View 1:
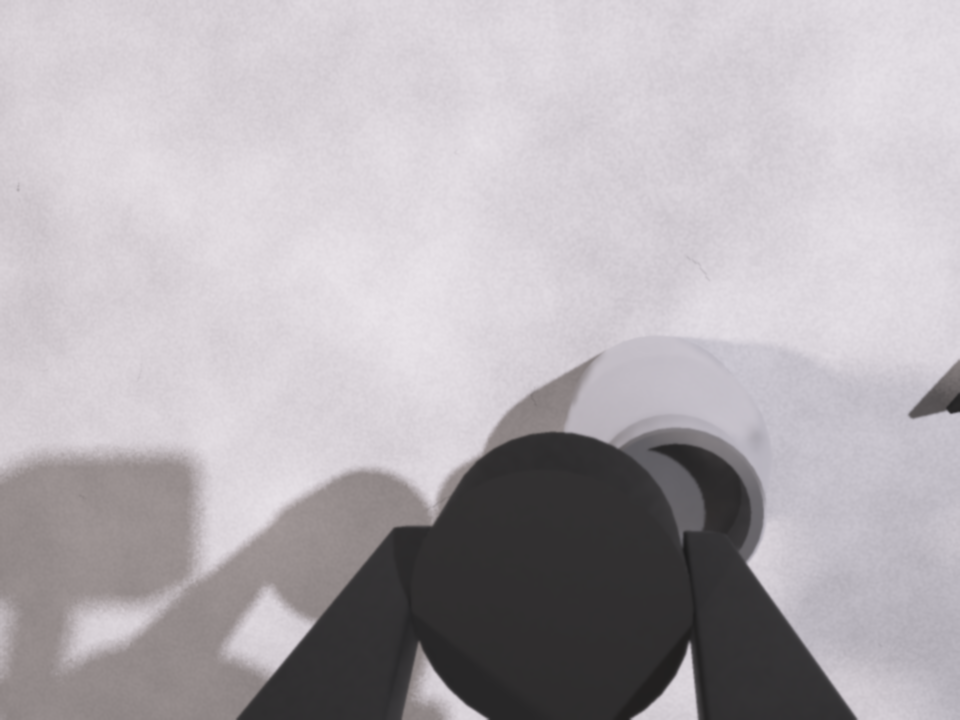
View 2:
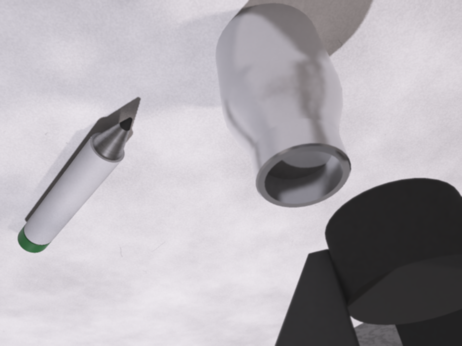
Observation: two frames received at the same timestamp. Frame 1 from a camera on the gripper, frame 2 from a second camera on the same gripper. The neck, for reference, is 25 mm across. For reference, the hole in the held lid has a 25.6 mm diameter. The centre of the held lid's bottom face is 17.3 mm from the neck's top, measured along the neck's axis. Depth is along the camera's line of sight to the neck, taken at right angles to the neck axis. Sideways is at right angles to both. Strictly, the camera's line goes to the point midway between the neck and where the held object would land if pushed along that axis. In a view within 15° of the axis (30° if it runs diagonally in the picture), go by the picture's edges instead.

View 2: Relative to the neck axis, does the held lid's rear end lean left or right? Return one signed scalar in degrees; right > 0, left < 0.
0
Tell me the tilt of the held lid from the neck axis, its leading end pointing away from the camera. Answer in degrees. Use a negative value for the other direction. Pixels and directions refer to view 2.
0
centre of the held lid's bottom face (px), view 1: (558, 546)
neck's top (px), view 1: (677, 512)
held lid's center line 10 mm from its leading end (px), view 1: (552, 578)
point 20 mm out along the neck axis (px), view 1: (690, 566)
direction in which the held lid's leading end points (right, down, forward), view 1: [0.17, -0.14, 0.98]
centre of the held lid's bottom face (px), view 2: (390, 221)
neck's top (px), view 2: (303, 179)
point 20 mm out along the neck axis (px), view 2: (322, 245)
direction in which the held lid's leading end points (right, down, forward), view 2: [-0.09, -0.73, 0.67]
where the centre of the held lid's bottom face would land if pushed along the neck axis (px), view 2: (365, 165)
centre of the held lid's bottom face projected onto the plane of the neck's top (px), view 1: (565, 503)
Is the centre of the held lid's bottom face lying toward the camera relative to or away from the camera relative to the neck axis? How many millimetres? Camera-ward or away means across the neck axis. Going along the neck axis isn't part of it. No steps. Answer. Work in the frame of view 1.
toward, 1 mm
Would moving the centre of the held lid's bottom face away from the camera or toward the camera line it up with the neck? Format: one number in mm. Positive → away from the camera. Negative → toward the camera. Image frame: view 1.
1
